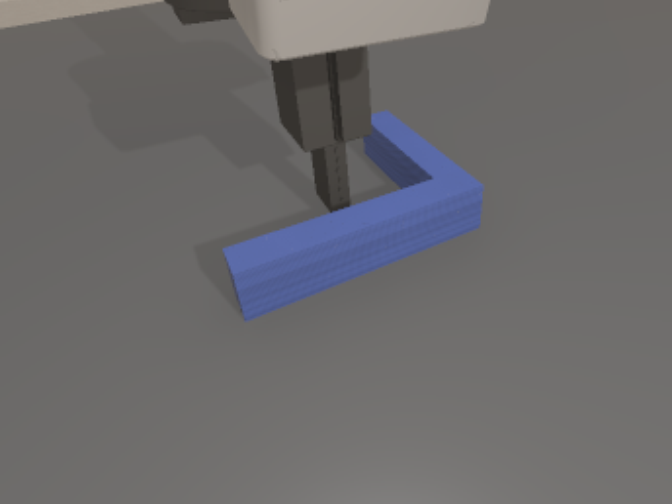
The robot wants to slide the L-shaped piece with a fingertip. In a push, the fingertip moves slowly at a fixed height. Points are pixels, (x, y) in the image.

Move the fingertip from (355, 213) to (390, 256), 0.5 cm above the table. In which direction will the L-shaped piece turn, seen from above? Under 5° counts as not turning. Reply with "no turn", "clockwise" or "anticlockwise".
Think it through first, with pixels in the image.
In the image, it goes mostly down.
The center of mass is at (385, 201). Projected to the push's height, it's at (386, 213).
The push's line passes left of the center of mass.
Pushing down, left of the center of mass, turns it counterclockwise.
Answer: anticlockwise
